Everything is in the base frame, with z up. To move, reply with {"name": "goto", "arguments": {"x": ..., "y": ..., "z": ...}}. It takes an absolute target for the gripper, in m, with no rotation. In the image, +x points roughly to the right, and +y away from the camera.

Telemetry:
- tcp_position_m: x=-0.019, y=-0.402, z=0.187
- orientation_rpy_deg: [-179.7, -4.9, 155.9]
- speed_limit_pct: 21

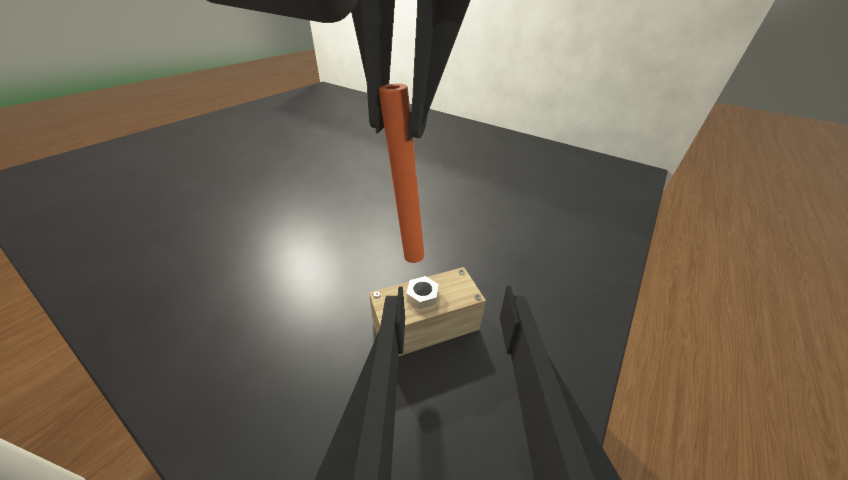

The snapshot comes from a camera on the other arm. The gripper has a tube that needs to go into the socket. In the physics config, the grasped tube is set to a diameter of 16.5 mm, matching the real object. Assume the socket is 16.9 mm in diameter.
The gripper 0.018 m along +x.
{"name": "goto", "arguments": {"x": -0.001, "y": -0.402, "z": 0.187}}
